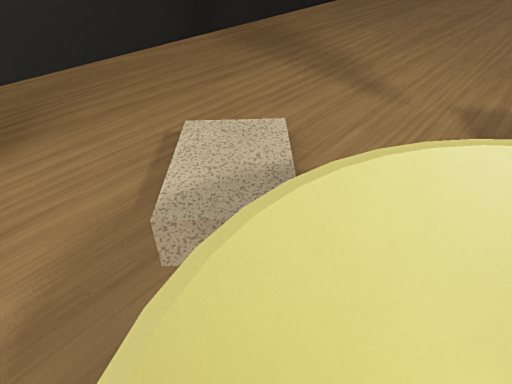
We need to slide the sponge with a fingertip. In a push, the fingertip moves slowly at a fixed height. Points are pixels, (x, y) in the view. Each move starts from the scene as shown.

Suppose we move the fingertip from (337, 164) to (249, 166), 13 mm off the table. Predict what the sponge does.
It slides, and turns counterclockwise by about 25° (seen from above).

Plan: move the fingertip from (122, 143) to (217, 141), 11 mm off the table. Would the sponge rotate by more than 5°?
Yes

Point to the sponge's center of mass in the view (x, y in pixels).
(233, 180)

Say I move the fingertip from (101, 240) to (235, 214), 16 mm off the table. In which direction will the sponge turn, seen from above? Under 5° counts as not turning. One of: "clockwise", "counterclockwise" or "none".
counterclockwise

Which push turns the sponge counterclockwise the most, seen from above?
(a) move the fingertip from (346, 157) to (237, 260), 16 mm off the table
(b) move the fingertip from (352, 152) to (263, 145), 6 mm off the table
(b)

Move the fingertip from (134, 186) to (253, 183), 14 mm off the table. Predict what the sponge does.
It slides, and turns counterclockwise by about 35° (seen from above).

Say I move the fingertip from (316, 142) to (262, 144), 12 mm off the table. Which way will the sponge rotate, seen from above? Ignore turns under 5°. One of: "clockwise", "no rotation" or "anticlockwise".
anticlockwise
